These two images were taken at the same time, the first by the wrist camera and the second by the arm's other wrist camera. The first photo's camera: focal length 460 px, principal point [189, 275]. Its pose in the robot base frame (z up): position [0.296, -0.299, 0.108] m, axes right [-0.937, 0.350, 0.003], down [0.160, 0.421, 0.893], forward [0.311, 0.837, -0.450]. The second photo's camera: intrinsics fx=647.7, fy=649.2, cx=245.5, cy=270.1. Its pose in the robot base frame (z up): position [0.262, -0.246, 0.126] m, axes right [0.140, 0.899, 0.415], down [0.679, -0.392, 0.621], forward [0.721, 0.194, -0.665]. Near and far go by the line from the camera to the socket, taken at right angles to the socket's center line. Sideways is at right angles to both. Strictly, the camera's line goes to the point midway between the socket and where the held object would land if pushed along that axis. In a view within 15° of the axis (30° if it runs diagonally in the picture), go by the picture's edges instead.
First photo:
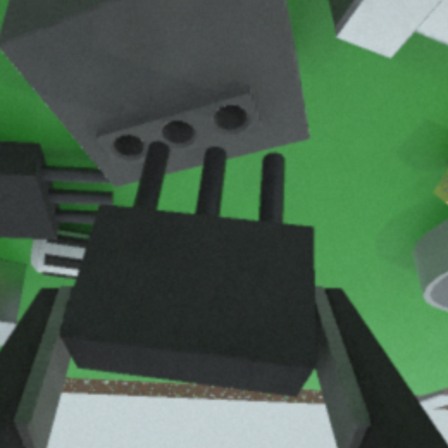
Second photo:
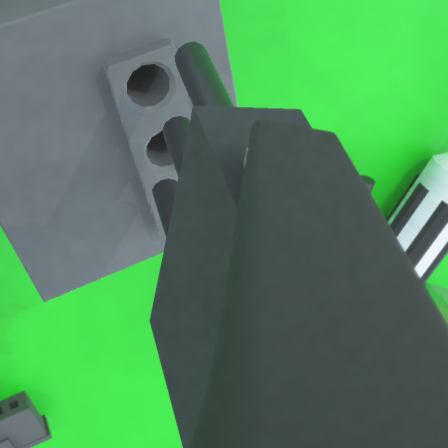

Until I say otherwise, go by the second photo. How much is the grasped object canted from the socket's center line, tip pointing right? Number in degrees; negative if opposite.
9
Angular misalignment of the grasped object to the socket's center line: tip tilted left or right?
right
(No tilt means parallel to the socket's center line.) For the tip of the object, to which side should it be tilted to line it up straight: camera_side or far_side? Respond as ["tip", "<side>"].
["tip", "far_side"]
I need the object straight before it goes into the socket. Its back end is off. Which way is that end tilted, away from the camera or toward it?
Away from the camera.
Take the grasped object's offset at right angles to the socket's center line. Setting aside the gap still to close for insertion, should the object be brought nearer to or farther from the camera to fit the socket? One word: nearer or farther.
farther
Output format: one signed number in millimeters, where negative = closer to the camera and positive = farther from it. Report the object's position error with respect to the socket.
-7.6
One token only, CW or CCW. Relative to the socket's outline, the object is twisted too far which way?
CW
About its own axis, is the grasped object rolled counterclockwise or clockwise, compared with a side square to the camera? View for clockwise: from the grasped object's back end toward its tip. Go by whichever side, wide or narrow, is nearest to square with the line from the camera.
clockwise
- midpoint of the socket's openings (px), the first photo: [177, 134]
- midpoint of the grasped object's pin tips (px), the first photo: [215, 155]
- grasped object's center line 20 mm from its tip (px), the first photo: [205, 230]
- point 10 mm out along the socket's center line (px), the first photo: [177, 170]
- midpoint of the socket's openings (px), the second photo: [167, 150]
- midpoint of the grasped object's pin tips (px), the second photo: [177, 129]
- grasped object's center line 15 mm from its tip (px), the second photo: [202, 193]
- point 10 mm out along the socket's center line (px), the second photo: [188, 182]
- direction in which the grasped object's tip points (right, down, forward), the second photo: [-0.30, -0.73, 0.62]
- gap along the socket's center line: 0.0076 m
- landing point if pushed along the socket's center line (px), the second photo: [161, 106]
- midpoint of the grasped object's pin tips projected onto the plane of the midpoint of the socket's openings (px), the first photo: [214, 128]
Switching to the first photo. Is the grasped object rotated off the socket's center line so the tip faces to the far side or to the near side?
far side
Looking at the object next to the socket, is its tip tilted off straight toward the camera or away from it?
Its tip is tilted off away from the camera.
